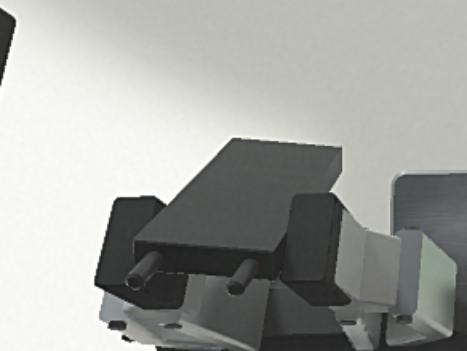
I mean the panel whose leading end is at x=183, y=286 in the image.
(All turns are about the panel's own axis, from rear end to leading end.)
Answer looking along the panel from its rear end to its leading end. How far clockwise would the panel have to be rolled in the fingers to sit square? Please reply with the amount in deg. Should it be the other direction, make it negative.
7
